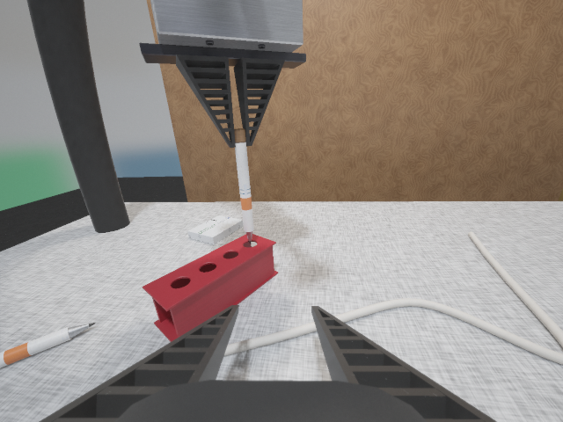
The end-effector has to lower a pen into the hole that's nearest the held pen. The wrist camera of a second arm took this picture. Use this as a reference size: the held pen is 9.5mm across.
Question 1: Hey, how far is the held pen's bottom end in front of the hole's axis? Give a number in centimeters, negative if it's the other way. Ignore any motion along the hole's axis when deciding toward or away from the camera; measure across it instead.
0.1
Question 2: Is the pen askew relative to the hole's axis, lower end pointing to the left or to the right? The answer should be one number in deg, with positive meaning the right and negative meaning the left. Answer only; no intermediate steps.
-1
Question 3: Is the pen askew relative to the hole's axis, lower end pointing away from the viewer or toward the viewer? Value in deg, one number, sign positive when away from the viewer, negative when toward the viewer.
2
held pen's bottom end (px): (250,243)
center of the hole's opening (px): (250,243)
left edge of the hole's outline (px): (242,244)
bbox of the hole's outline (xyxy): [242, 240, 257, 247]
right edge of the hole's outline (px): (257,242)
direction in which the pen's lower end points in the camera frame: [0.04, 0.92, 0.38]
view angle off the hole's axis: 62°
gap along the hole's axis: 0.0 cm
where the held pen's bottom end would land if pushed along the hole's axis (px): (250,244)
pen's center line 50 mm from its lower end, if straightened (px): (244,194)
